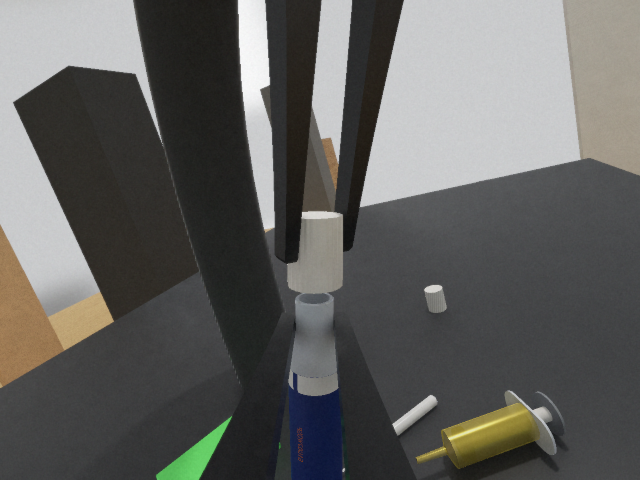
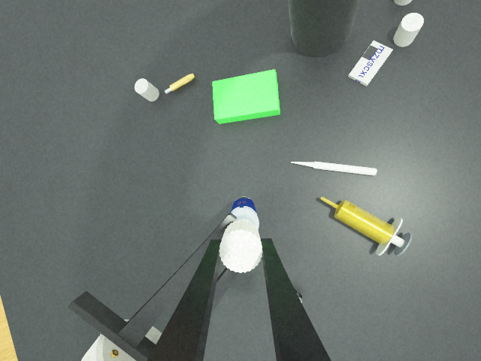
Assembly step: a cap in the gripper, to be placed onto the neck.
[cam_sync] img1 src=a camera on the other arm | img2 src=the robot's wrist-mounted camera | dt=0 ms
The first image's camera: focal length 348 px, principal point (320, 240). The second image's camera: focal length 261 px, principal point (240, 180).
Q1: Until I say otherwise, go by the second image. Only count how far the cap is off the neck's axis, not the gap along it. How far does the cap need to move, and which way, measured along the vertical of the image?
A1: 2.0 mm toward the top

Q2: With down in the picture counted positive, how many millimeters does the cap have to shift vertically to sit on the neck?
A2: -2.0 mm

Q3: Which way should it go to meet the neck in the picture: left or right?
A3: Right

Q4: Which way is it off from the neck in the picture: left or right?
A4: Left
